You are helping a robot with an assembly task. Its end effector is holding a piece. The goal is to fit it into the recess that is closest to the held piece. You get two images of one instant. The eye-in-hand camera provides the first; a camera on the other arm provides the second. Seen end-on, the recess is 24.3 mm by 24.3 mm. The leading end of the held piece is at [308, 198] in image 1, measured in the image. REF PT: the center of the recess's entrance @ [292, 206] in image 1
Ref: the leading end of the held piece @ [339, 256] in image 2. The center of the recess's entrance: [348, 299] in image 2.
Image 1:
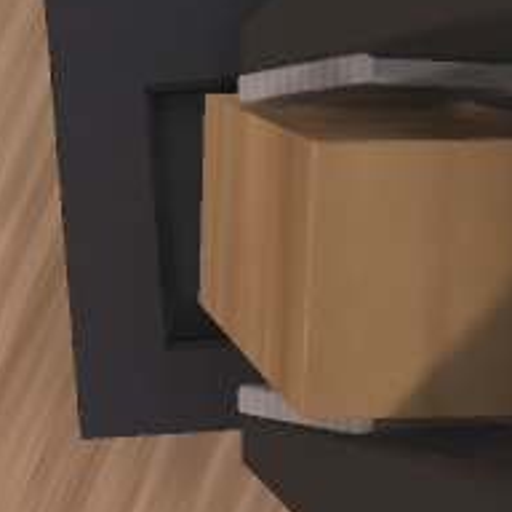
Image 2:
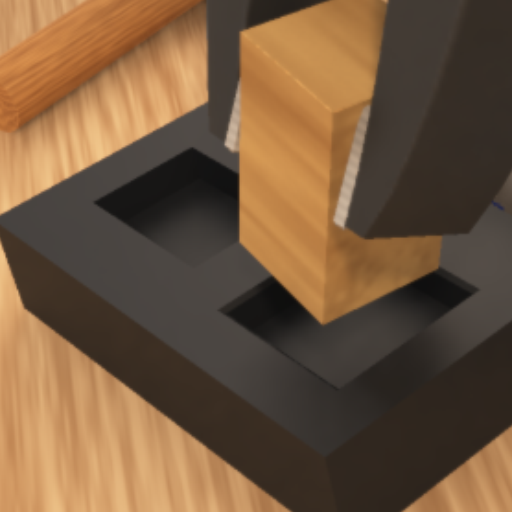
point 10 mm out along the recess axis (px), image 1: [310, 203]
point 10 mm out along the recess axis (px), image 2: [336, 242]
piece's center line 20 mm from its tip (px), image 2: [345, 140]
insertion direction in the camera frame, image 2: [0.09, 0.81, 0.58]
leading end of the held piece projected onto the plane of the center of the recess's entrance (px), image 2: [347, 297]
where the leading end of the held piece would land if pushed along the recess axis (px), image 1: [295, 200]
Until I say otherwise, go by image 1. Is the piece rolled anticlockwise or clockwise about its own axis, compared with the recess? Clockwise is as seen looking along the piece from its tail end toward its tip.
clockwise
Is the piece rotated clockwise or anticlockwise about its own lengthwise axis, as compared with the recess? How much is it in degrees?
4.7° clockwise
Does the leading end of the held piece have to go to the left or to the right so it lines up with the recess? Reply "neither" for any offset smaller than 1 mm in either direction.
neither
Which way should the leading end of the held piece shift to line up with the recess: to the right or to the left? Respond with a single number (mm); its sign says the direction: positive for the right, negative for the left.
0
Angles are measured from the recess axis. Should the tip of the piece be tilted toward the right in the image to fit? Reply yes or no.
yes
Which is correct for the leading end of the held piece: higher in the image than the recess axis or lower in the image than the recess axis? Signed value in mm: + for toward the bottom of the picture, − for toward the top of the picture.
-1
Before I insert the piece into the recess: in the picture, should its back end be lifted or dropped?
Lifted
